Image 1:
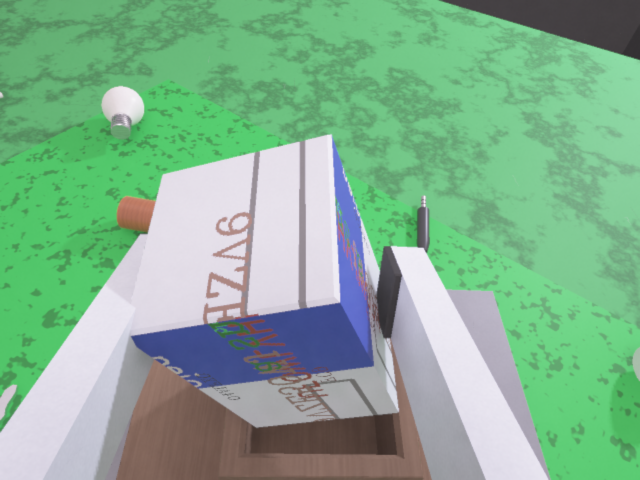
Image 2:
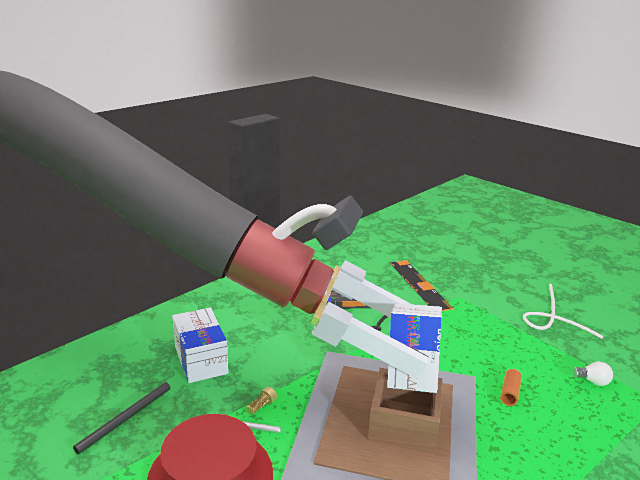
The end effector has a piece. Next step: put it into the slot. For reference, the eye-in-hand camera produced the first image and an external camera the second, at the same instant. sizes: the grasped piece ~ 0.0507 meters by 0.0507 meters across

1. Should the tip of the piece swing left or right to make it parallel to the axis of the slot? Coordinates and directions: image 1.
left
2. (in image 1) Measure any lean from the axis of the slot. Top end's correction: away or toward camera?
away
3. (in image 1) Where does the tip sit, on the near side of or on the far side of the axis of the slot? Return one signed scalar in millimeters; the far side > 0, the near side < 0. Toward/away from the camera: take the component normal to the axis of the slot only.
4.0
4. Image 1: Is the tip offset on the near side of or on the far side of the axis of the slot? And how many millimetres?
far side, 4.0 mm
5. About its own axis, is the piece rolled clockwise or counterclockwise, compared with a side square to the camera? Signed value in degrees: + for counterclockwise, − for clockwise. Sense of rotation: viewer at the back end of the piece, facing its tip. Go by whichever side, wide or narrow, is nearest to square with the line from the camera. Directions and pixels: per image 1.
-32
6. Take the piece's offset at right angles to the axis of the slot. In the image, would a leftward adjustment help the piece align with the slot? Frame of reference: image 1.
No
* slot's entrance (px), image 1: [321, 379]
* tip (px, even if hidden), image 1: [323, 351]
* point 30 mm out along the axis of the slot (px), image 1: [327, 341]
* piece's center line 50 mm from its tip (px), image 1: [277, 286]
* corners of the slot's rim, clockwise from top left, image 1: [256, 316], [383, 320], [398, 453], [244, 451]
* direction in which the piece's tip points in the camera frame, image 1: [0.28, 0.57, 0.77]
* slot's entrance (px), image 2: [408, 393]
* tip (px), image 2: [413, 382]
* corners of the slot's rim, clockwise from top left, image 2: [385, 372], [435, 381], [432, 415], [379, 405]
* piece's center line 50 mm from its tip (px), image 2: [415, 337]
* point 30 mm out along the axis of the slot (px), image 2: [410, 371]
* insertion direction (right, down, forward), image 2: [-0.03, 0.89, 0.45]
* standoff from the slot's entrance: 15.1 mm
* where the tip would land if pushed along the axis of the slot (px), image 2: [411, 393]
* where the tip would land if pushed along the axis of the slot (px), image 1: [320, 369]
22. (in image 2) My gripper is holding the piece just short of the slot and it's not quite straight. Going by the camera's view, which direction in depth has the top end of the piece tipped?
Away from the camera
